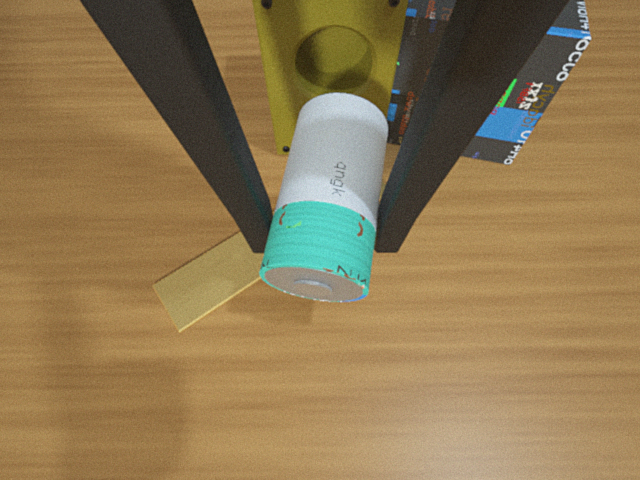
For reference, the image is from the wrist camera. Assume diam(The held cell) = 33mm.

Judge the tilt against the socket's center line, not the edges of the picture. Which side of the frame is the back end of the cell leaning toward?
Left
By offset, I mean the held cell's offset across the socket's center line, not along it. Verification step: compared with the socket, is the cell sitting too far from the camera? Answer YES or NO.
NO
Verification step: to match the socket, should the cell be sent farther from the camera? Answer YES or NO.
YES
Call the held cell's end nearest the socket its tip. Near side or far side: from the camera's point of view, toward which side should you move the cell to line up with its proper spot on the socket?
Far side
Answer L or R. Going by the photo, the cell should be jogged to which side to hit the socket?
L
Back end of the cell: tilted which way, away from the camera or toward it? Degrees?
Away from the camera, 5°
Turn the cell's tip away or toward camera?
away
